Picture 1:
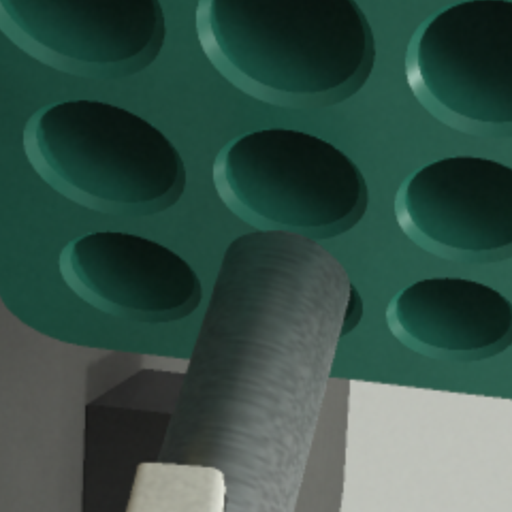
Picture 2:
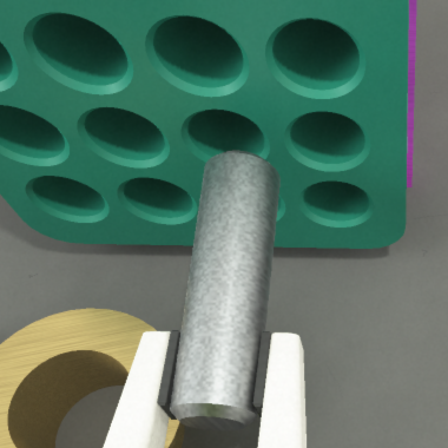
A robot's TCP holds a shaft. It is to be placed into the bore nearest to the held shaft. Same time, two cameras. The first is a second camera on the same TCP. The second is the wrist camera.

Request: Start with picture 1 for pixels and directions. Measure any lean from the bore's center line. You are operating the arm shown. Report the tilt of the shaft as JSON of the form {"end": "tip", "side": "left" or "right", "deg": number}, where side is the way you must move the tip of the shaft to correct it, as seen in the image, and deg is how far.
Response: {"end": "tip", "side": "left", "deg": 5.1}
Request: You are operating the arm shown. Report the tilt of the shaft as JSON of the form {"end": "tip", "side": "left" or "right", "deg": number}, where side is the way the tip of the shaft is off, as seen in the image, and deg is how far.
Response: {"end": "tip", "side": "right", "deg": 5.1}
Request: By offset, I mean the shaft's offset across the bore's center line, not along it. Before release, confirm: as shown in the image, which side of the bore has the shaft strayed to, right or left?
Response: Right
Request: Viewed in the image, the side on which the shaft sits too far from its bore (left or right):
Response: Right
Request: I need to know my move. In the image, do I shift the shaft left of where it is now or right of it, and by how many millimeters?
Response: Left of it, 2 mm
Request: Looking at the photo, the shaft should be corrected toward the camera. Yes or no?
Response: Yes
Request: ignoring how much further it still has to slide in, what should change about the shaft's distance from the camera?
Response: make it closer
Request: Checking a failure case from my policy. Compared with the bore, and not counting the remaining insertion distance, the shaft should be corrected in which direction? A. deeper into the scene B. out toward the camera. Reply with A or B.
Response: B
